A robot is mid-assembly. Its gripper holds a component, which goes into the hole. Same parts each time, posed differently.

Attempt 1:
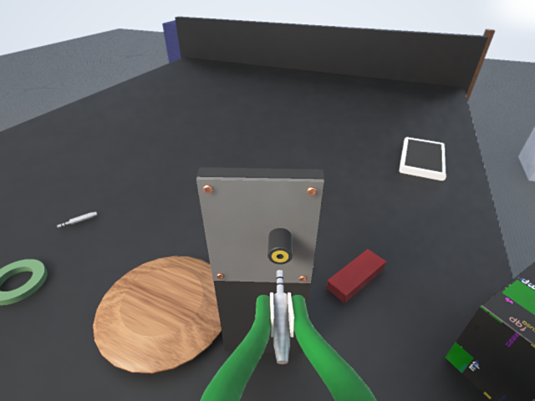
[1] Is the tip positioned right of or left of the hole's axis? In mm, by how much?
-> Left, 0.2 mm
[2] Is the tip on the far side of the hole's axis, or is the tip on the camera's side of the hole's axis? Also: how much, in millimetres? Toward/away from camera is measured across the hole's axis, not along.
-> Far side, 3.6 mm
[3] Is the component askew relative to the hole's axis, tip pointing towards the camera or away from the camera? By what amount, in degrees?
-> Towards, 9°
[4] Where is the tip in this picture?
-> (279, 270)
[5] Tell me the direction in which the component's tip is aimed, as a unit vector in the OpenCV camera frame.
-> [0.00, -0.72, 0.69]

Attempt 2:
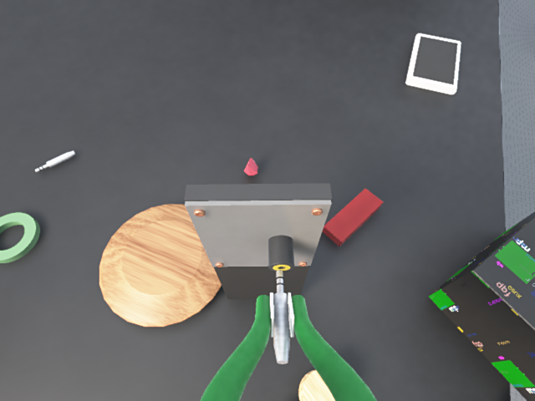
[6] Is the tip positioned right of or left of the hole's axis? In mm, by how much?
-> Left, 1.0 mm
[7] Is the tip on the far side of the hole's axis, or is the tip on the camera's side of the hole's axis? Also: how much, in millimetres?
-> Far side, 3.6 mm
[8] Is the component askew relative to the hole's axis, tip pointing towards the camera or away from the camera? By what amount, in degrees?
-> Away, 13°
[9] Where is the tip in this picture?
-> (279, 270)
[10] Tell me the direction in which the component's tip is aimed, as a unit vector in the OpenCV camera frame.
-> [0.00, -0.72, 0.69]

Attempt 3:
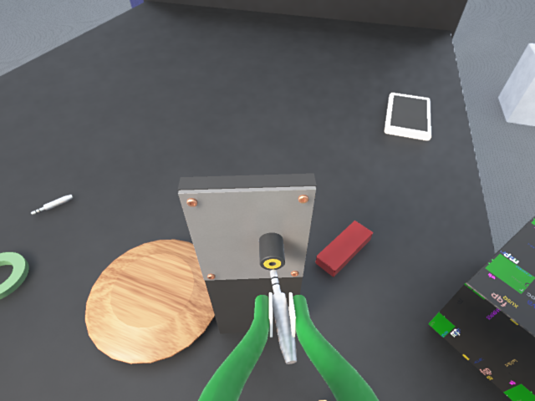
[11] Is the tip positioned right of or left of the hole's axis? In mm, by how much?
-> Right, 0.1 mm
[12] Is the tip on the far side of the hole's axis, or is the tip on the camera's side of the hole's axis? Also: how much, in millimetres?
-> Far side, 3.1 mm
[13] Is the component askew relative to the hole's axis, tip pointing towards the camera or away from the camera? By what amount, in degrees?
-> Towards, 2°
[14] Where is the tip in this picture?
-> (272, 270)
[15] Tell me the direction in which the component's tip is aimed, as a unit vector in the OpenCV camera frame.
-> [-0.16, -0.74, 0.65]

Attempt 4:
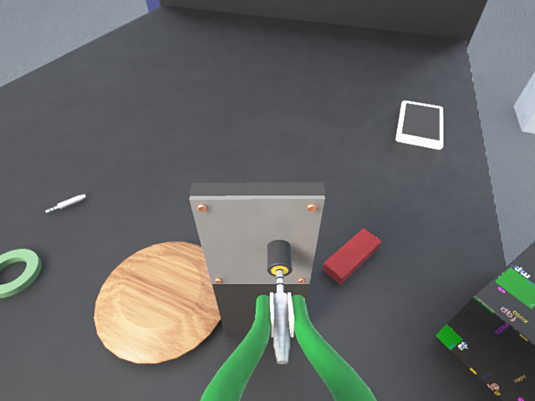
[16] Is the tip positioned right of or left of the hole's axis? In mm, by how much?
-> 0.0 mm
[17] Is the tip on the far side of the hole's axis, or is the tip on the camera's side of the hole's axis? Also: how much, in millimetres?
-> 0.0 mm
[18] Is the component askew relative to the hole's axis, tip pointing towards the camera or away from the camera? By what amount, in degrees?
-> 0°
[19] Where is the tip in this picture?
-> (279, 270)
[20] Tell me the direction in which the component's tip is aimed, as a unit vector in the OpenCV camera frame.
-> [0.00, -0.72, 0.69]

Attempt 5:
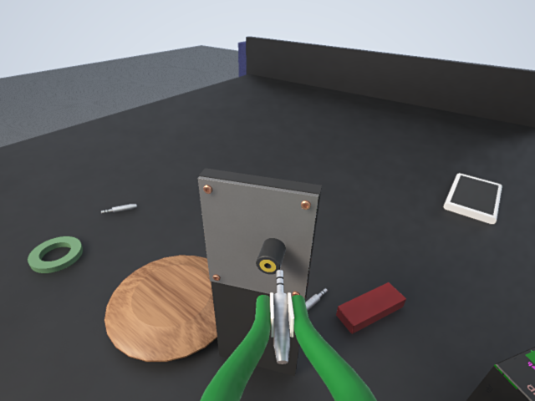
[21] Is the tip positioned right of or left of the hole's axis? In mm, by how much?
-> Right, 6.6 mm
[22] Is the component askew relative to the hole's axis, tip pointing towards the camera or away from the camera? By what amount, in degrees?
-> Towards, 9°
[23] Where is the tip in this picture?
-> (279, 270)
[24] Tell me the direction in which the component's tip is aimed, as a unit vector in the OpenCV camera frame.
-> [0.00, -0.72, 0.69]

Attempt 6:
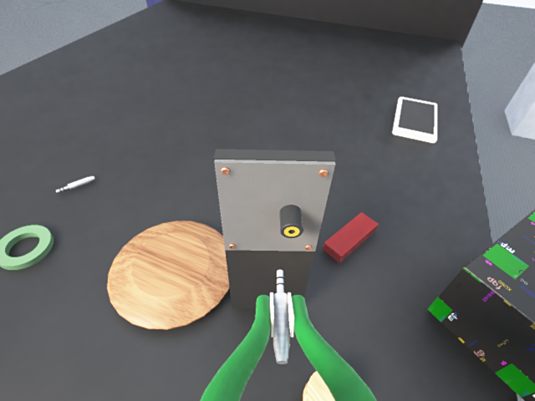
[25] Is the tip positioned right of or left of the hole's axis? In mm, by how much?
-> Left, 7.4 mm
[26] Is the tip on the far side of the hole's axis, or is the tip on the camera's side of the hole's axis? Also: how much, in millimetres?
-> Camera's side, 0.8 mm
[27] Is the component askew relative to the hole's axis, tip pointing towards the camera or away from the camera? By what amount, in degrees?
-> 0°
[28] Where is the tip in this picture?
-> (280, 270)
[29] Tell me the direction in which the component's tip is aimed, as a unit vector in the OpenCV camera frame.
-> [0.01, -0.73, 0.69]

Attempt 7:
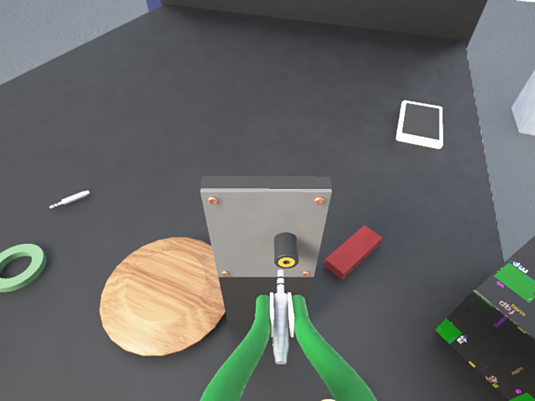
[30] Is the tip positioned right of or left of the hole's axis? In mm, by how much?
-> Left, 3.2 mm
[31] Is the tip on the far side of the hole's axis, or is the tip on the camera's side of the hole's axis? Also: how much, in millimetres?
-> Camera's side, 1.6 mm
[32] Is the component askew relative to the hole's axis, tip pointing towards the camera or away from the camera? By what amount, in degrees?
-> Towards, 1°
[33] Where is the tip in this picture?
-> (280, 270)
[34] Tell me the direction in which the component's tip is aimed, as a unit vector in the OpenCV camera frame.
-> [0.03, -0.74, 0.68]

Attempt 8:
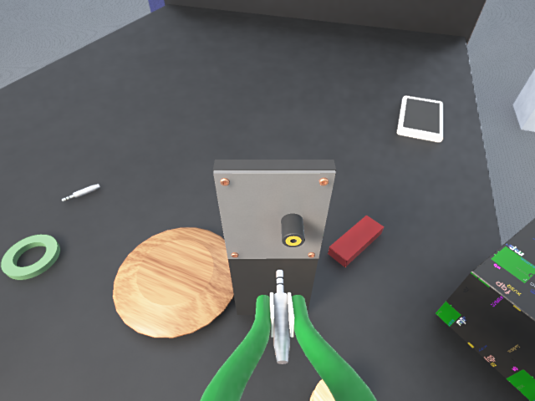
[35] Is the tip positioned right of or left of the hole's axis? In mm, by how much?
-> Left, 8.2 mm
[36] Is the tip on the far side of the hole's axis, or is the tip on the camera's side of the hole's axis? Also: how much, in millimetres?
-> Camera's side, 3.0 mm
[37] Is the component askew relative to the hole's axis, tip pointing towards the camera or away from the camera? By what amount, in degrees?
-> 0°
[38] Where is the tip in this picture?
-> (279, 270)
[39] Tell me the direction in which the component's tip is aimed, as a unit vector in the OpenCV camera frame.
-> [0.00, -0.72, 0.69]
